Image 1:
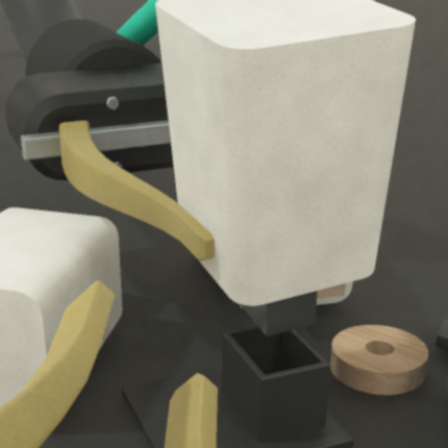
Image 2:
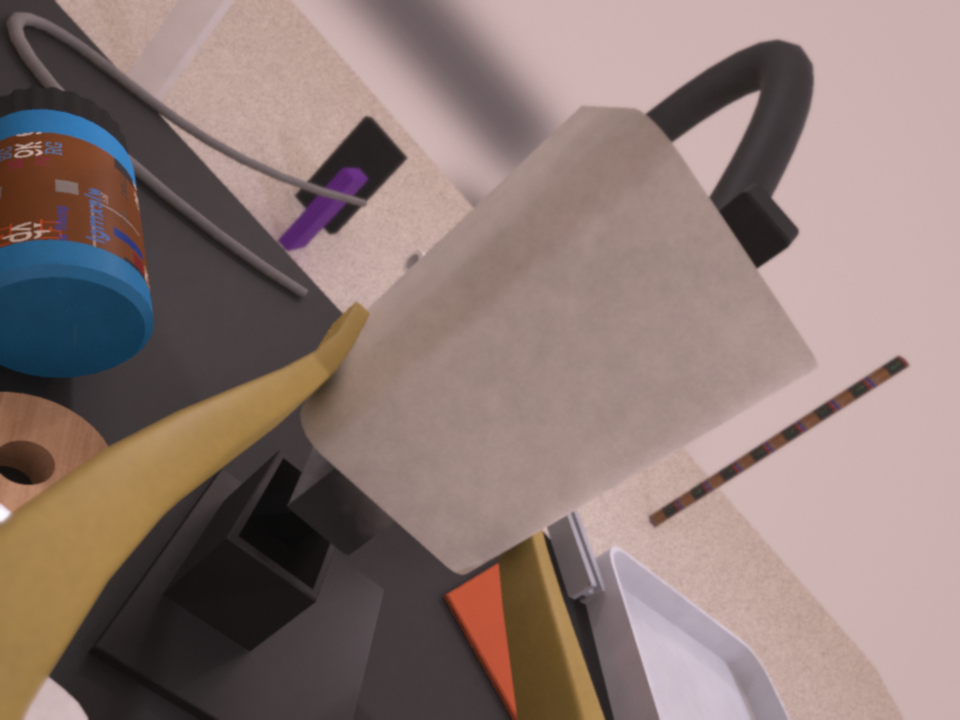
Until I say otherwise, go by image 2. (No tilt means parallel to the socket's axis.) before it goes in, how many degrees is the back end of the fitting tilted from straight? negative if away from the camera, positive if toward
-6°

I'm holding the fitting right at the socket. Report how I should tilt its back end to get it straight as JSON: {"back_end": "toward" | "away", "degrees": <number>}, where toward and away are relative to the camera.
{"back_end": "toward", "degrees": 6}

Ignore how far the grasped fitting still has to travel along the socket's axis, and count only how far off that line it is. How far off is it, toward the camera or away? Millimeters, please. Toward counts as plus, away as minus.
+2 mm
